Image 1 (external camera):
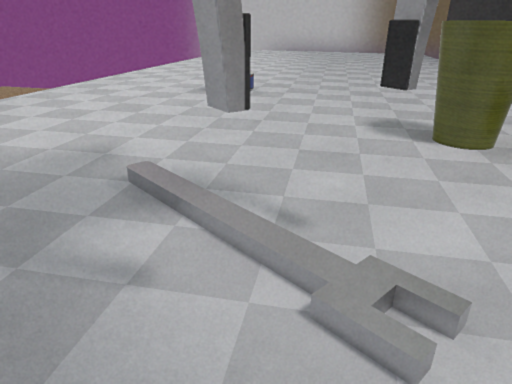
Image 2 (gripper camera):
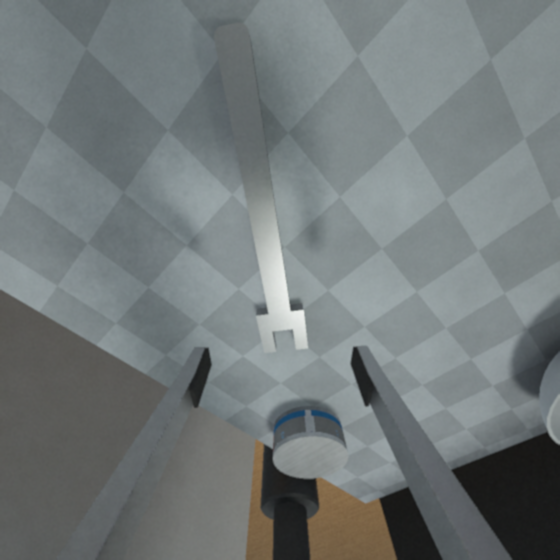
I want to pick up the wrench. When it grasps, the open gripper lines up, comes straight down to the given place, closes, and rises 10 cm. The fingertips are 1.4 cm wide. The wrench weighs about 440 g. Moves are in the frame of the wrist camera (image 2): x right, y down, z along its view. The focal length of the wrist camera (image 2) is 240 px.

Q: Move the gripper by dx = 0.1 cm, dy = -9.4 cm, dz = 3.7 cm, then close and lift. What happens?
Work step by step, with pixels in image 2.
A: Open fingertips: (226, 211) and (337, 210)
Their height above the table: 0.6 cm
Way in: clear.
The fingers overlap it by 0.5 cm from their tips.
Width at the pads: 1.8 cm
Once gripped, the pads press on it head-on.
Weight: about 440 g
Center of mass: (268, 245), 2.7 cm horizontally from the middle of where it's gripped
The pads can hold that.
Answer: It's held firmly, and lifts cleanly.

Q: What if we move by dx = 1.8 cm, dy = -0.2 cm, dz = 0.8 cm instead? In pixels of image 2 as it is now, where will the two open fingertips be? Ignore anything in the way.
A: (244, 349) and (377, 348)

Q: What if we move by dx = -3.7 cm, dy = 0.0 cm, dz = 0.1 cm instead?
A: (146, 355) and (286, 354)

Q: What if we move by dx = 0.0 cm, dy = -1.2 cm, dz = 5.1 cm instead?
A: (229, 320) and (332, 319)

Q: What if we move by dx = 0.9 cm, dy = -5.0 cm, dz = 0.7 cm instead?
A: (229, 270) and (363, 269)
